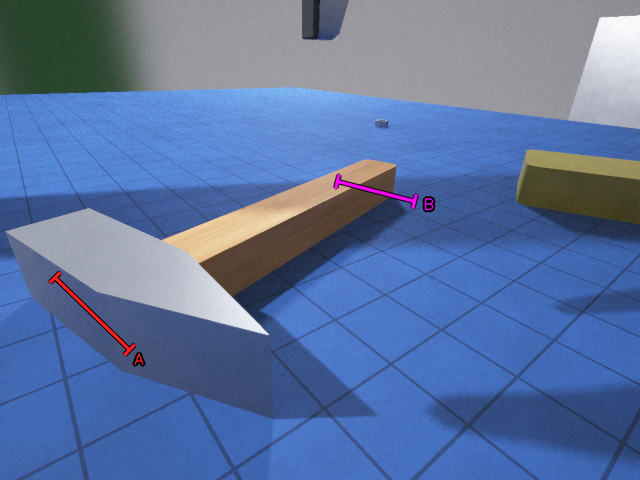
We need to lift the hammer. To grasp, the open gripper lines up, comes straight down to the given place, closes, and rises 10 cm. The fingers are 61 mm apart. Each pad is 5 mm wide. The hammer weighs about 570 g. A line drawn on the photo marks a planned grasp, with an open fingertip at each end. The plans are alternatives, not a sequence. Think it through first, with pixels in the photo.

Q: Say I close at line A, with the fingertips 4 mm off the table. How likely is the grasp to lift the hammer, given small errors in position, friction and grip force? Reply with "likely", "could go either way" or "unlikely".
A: Open fingertips: (54, 277) and (129, 349)
Way in: a finger hits the hammer at (106, 290).
Answer: unlikely

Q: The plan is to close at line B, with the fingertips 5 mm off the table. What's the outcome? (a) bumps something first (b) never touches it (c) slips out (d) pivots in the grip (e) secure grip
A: Open fingertips: (337, 181) and (414, 201)
Way in: clear.
The fingers overlap it by 16 mm from their tips.
Width at the pads: 25 mm
Once gripped, the pads press on it head-on.
Weight: about 570 g
Center of mass: (149, 278), 161 mm horizontally from the middle of where it's gripped
That's more twist than the pads can resist.
Answer: d
